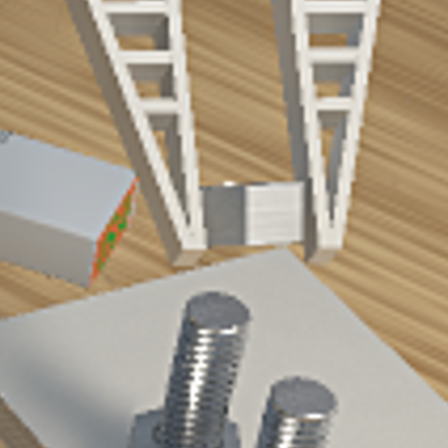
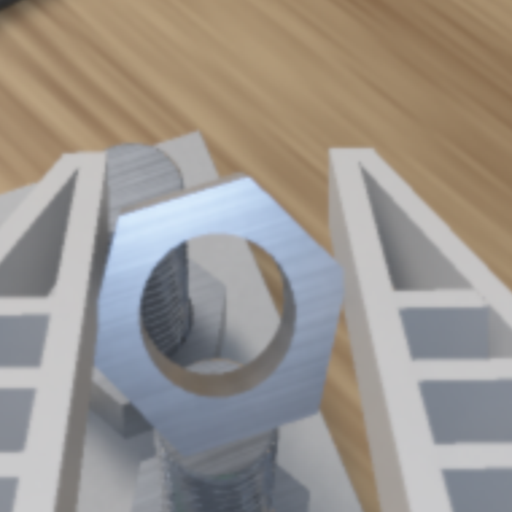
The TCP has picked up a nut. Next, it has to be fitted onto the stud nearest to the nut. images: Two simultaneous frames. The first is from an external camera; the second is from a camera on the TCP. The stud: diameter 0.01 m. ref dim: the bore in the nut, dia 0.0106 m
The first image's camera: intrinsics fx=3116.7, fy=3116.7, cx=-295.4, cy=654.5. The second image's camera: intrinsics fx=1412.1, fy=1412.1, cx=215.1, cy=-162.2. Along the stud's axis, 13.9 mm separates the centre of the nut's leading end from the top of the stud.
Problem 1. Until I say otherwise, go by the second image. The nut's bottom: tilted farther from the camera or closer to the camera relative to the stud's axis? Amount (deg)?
farther, 34°
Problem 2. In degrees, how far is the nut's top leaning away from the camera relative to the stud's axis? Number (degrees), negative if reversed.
-34
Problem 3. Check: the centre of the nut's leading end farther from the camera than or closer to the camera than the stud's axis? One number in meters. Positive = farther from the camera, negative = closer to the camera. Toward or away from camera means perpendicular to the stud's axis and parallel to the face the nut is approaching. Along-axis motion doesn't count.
+0.0029
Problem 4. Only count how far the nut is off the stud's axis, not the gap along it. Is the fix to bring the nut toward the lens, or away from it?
Toward the lens, 2.9 mm.
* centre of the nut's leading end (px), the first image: [243, 244]
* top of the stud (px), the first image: [218, 310]
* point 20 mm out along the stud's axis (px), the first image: [245, 198]
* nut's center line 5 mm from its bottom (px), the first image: [242, 209]
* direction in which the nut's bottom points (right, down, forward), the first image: [0.05, 0.98, 0.17]
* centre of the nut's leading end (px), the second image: [211, 297]
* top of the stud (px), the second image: [216, 416]
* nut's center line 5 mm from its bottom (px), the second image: [215, 307]
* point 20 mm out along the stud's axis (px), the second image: [215, 294]
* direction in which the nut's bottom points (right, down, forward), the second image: [-0.05, 0.19, 0.98]
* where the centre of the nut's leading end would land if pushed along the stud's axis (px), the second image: [212, 380]
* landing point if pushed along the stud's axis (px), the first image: [225, 322]
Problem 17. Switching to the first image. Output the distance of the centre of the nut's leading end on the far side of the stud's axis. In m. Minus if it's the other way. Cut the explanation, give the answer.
-0.0025
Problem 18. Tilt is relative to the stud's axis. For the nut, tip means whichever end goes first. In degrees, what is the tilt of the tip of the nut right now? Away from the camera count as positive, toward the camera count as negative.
-31°
